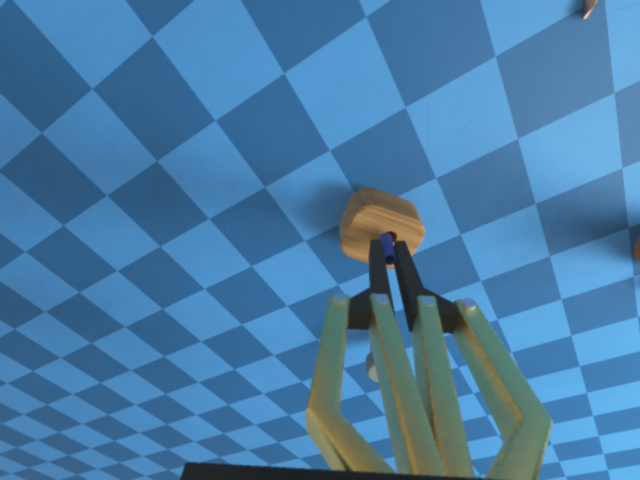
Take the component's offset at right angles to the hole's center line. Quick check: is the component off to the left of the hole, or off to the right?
It's off to the left.
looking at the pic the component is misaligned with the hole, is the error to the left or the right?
to the left
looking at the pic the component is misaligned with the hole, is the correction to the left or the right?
to the right
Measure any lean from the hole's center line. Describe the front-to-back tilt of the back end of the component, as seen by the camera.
Leaning toward the camera
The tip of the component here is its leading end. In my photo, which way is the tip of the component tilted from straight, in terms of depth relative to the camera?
Away from the camera
